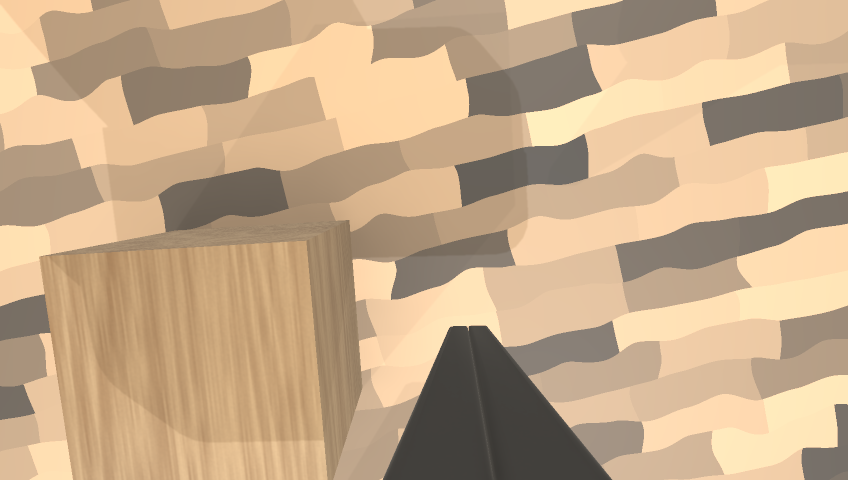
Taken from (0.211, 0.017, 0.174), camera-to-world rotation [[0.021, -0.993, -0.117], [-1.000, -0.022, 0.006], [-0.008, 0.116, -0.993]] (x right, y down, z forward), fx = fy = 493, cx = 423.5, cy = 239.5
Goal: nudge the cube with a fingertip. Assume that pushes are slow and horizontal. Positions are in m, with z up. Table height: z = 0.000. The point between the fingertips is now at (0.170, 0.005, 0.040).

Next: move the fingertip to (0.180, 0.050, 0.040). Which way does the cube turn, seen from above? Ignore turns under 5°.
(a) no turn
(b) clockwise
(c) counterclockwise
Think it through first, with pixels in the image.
The push goes from (467, 332) to (305, 293).
In the image, it goes mostly left.
The center of mass is at (237, 337). Projected to the push's height, it's at (226, 346).
The push's line passes above the center of mass.
Pushing left, above the center of mass, turns it counterclockwise.
Answer: c

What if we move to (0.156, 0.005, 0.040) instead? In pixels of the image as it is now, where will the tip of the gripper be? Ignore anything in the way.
(466, 379)

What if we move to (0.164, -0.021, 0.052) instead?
(571, 369)

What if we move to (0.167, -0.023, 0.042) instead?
(568, 345)
